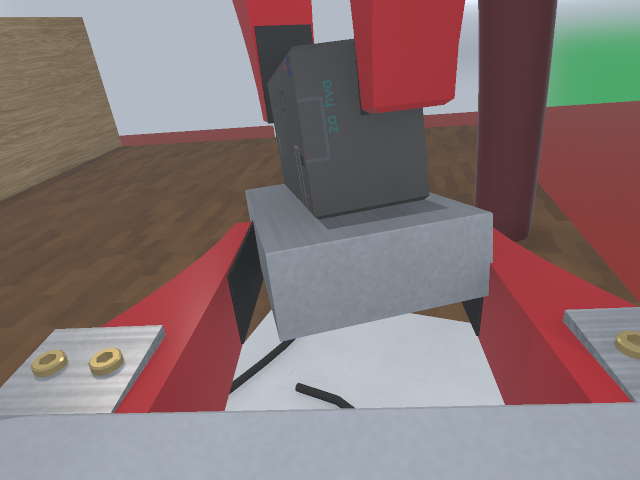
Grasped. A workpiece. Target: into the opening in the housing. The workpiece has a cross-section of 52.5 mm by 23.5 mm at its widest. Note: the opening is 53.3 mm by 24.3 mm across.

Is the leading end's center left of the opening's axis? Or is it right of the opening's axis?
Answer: Left
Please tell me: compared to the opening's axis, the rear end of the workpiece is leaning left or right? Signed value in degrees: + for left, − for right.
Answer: 1
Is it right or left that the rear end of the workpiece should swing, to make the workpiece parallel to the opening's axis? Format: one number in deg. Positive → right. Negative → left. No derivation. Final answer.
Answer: 1
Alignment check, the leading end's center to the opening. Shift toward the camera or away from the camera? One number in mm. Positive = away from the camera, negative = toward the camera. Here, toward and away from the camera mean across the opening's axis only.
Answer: -3
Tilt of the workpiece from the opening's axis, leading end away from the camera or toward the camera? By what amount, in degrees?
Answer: 0°
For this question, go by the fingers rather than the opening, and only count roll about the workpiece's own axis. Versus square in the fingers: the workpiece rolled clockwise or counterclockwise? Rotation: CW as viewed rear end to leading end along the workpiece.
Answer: Clockwise
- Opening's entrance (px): (350, 196)
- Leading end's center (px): (341, 191)
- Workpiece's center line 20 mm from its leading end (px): (330, 110)
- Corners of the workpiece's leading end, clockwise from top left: (287, 186), (355, 174), (424, 199), (319, 219)
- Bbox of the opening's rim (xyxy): [286, 176, 449, 229]
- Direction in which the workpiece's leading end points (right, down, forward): [0.15, 0.95, 0.27]
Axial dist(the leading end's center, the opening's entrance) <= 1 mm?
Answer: Yes
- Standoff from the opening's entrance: 1 mm
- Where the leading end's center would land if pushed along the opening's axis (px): (341, 194)
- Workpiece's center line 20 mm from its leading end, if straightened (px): (332, 110)
